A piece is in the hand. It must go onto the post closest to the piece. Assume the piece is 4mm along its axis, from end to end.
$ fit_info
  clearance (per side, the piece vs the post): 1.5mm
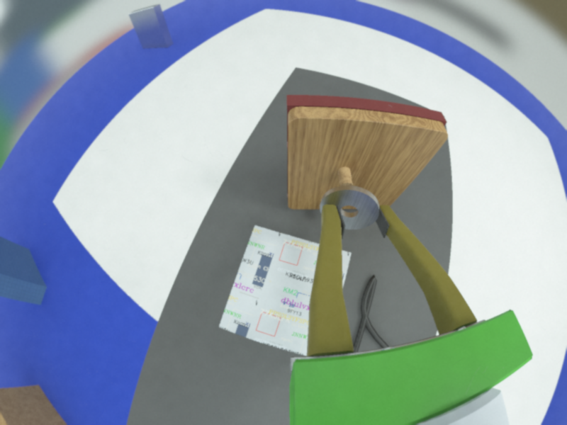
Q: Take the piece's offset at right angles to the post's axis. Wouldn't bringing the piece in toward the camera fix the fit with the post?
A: No
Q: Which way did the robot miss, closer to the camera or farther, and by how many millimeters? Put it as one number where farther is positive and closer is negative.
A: -4.8 mm
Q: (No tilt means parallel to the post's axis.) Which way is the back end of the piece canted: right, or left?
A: It's canted left.
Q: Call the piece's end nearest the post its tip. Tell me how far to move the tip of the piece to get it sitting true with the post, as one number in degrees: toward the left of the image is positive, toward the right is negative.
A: 10°
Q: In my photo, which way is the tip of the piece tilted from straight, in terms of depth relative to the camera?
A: Away from the camera
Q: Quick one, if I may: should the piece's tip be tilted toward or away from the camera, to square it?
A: Toward
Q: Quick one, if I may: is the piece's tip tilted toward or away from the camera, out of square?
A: Away
